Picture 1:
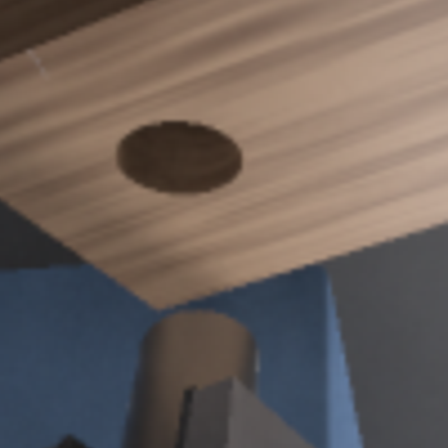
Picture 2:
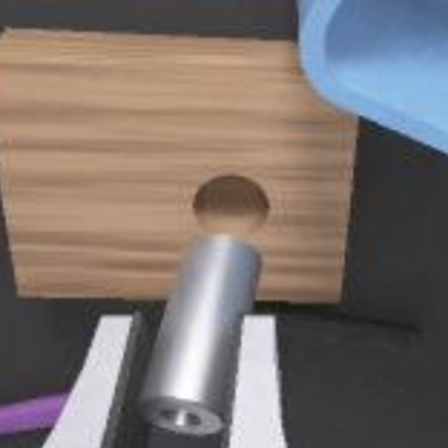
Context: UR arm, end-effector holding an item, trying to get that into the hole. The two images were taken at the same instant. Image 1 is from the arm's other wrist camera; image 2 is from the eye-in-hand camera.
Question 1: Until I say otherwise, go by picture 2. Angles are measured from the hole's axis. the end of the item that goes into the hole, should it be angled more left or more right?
left

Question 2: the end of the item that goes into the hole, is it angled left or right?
right

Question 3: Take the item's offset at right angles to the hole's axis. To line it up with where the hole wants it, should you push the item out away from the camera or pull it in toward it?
Push out

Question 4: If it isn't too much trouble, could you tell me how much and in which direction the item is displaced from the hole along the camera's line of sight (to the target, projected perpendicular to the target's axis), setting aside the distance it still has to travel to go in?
5.9 mm toward the camera

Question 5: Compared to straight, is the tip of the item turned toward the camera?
Yes
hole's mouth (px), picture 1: [179, 159]
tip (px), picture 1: [199, 356]
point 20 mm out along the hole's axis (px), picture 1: [168, 318]
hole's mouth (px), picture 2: [231, 206]
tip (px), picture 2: [223, 256]
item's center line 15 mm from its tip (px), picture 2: [200, 344]
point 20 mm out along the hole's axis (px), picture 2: [224, 278]
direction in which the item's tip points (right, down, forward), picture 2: [0.14, -0.75, 0.65]
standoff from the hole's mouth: 21.7 mm
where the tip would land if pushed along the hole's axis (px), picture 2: [231, 179]
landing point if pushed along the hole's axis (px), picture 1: [208, 185]

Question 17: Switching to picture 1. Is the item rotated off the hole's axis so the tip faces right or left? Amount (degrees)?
3.4 degrees right
